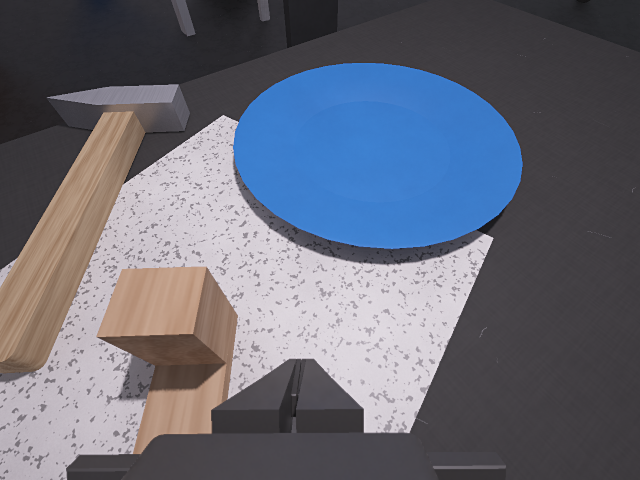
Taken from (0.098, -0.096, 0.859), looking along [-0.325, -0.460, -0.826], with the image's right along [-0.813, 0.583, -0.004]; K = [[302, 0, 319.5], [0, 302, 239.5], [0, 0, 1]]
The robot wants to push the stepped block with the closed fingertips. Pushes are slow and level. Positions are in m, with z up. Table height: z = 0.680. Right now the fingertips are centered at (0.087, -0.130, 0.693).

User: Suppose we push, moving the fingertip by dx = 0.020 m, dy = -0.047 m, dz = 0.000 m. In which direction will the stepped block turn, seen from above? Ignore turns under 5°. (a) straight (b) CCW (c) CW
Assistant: b

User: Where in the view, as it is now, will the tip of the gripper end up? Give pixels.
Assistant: (226, 316)

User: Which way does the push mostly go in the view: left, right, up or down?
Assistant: left

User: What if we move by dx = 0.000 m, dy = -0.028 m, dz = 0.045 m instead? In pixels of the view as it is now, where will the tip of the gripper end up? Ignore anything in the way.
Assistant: (261, 290)
